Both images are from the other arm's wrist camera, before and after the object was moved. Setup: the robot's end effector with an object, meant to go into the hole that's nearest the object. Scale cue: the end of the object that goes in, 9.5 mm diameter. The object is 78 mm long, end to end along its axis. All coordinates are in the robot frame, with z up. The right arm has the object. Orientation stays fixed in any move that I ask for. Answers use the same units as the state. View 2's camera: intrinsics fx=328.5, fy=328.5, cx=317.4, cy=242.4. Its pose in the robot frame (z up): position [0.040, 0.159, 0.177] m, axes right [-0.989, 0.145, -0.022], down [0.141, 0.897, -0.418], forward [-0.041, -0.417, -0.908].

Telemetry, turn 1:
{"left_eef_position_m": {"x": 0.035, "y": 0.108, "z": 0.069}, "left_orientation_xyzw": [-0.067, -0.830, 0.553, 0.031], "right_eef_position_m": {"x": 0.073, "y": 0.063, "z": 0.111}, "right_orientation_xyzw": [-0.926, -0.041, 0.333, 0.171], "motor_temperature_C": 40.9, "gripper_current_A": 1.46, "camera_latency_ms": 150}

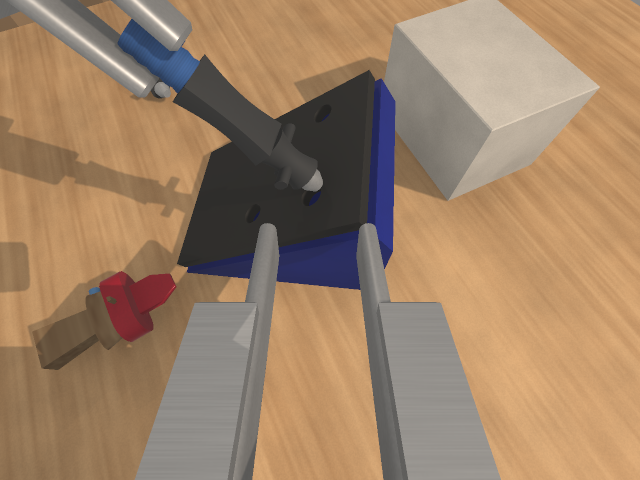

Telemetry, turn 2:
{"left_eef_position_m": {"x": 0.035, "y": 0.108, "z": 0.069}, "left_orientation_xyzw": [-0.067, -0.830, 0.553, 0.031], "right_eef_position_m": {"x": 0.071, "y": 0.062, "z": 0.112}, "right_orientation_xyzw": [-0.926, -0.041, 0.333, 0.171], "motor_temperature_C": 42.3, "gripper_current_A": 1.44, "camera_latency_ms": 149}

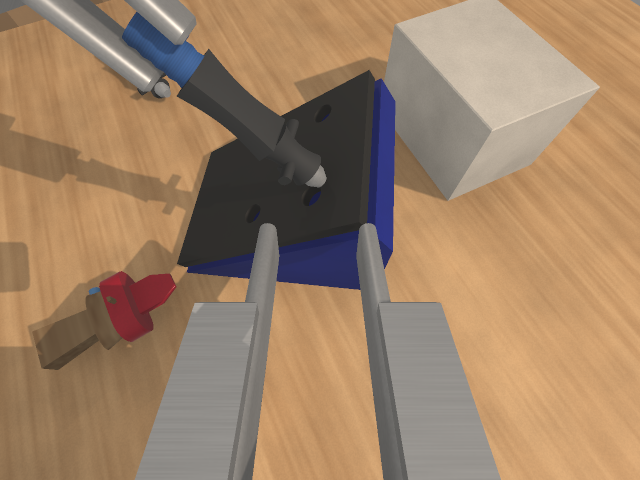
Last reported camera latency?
149 ms
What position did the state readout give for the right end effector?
{"x": 0.071, "y": 0.062, "z": 0.112}
